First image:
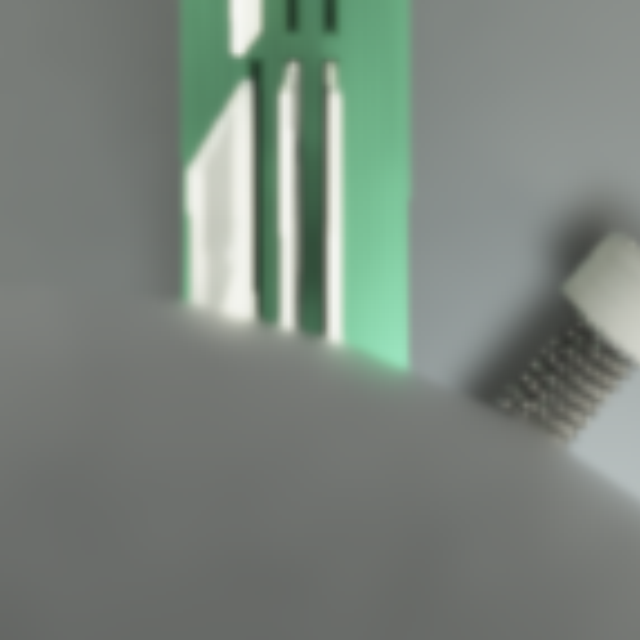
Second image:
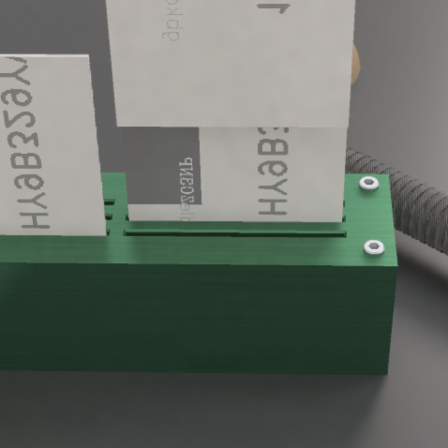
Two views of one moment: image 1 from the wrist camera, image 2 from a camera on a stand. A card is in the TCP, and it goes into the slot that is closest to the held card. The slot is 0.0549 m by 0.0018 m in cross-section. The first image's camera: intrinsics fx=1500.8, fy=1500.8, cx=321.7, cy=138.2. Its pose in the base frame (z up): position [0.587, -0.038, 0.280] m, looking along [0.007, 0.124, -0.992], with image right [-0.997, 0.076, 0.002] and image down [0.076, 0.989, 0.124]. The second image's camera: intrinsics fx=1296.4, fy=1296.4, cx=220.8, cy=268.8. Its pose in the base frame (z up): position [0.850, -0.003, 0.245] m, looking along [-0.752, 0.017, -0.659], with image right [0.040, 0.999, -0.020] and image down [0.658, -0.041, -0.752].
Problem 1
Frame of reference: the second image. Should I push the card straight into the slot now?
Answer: Yes. It's lined up and straight, so guide it straight in.
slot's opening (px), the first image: (255, 229)
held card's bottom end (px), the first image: (248, 270)
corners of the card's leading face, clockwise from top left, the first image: (244, 90), (250, 90), (252, 444), (246, 444)
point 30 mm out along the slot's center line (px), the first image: (247, 267)
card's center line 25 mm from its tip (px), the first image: (238, 312)
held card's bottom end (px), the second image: (232, 126)
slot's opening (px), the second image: (234, 233)
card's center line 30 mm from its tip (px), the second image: (230, 13)
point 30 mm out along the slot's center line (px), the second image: (232, 134)
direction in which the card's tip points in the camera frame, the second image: [0.02, 0.75, 0.66]
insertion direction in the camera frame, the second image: [0.02, 0.75, 0.66]
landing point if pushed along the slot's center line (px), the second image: (234, 232)
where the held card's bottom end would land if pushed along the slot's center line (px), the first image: (257, 228)
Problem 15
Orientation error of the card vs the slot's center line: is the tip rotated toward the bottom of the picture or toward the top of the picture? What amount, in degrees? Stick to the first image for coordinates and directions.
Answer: 0 degrees
